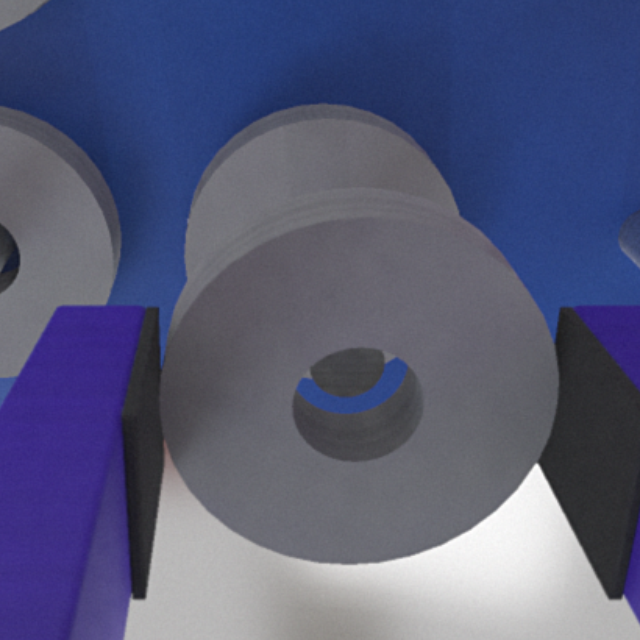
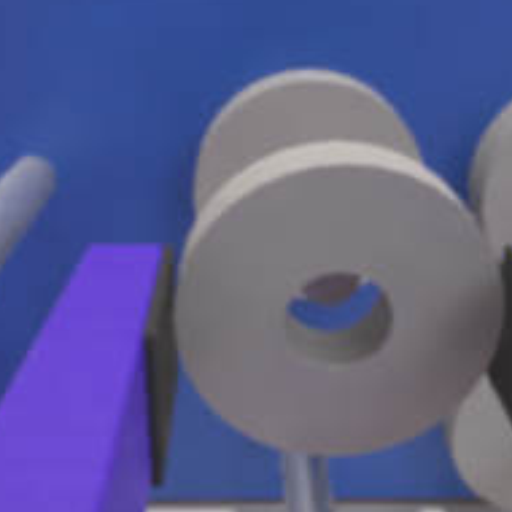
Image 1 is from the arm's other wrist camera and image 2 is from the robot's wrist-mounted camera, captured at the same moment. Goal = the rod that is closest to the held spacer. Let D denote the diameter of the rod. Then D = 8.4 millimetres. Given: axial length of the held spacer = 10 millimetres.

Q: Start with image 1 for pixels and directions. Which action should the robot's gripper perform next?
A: It's lined up and straight, so guide it straight on.
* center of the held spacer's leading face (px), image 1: (348, 361)
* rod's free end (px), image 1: (347, 364)
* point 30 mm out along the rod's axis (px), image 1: (384, 535)
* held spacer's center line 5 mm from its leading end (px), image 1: (353, 383)
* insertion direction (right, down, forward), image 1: [0.00, -0.41, 0.91]
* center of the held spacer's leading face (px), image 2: (330, 287)
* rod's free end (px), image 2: (329, 277)
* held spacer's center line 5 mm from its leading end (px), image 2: (334, 304)
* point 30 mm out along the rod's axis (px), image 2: (361, 408)
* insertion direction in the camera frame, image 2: [0.00, -0.39, 0.92]
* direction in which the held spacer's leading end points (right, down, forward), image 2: [0.00, -0.38, 0.92]
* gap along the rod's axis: 1.1 mm
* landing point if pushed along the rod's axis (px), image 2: (329, 283)
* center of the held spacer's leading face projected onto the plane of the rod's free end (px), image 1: (347, 357)
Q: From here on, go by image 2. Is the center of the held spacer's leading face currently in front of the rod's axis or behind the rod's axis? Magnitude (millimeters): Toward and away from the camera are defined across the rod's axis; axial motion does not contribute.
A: behind, 0.9 mm
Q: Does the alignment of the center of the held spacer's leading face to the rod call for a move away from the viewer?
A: no
